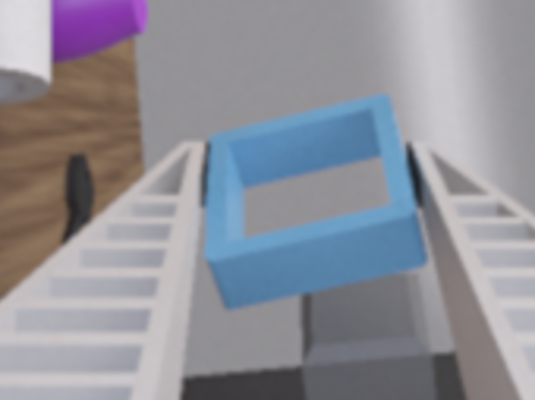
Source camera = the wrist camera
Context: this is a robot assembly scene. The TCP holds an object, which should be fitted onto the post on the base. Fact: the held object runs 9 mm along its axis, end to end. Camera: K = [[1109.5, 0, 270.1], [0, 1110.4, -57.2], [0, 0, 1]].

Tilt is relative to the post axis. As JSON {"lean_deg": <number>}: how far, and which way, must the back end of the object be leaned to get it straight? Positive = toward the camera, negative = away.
{"lean_deg": -7.1}

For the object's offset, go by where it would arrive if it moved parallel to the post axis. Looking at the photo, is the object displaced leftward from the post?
Yes

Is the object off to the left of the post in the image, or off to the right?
It's off to the left.

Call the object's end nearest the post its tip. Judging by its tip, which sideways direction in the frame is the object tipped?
Right

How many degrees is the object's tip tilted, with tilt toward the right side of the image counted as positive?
7.7°

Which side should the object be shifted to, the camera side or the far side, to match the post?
The camera side, 2.2 mm.
